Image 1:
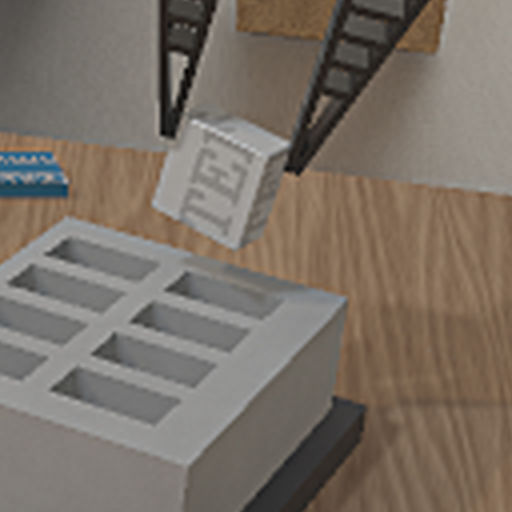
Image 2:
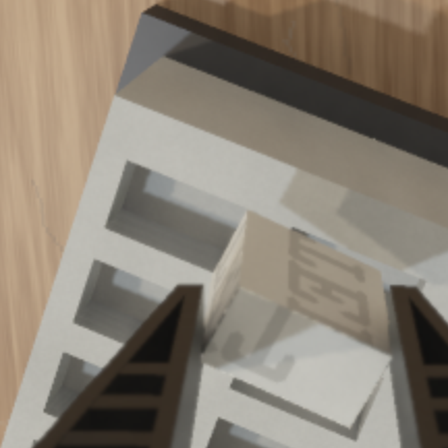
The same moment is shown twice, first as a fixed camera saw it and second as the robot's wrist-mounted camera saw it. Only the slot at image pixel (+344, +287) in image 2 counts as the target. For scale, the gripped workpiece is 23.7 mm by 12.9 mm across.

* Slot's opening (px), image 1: (224, 295)
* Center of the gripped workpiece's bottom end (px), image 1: (206, 222)
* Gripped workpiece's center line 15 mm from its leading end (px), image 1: (224, 166)
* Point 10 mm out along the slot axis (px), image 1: (229, 256)
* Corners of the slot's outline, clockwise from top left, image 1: (163, 290), (187, 270), (284, 299), (263, 320)
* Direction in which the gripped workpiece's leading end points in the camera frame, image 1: [-0.22, 0.88, 0.42]
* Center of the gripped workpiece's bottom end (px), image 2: (296, 272)
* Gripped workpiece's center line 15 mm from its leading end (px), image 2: (295, 321)
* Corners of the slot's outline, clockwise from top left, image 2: (292, 226), (426, 281), (397, 348), (265, 294)
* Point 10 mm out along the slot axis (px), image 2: (337, 314)
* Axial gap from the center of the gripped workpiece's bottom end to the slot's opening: 14 mm
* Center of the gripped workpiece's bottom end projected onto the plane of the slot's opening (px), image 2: (309, 237)
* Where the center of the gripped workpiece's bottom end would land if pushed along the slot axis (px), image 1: (199, 275)
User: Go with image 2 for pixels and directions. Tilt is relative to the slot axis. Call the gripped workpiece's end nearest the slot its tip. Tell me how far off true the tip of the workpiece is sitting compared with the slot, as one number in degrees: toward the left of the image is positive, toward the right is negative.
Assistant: 9°
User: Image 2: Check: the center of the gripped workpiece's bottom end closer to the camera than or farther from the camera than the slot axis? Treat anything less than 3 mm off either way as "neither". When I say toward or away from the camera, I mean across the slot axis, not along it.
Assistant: Closer
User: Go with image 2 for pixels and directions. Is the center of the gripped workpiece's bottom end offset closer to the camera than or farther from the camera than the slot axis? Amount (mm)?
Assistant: 7 mm closer
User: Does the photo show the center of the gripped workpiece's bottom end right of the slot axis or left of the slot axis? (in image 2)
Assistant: Left
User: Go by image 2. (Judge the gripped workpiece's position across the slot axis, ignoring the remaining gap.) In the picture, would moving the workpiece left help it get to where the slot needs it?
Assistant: No
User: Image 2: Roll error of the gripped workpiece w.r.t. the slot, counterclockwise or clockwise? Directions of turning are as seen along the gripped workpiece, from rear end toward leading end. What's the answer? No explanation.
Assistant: Clockwise
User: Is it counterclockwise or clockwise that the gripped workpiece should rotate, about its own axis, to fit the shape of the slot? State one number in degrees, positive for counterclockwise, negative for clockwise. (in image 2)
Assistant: 7
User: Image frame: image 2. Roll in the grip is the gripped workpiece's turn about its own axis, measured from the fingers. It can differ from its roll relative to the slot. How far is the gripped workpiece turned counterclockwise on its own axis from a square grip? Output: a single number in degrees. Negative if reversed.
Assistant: -26
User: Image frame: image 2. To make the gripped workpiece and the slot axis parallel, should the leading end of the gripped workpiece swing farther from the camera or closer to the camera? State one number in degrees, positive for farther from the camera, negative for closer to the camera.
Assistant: 0
